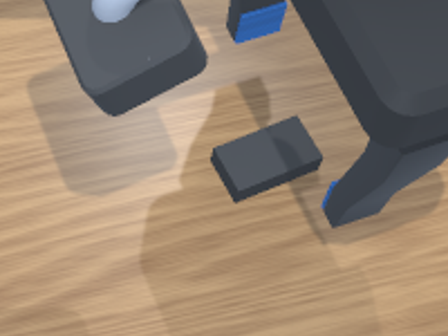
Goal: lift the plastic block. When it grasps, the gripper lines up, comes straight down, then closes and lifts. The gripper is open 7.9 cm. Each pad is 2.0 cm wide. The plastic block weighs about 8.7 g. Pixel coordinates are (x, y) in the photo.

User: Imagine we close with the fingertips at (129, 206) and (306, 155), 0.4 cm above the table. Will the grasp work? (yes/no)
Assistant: no
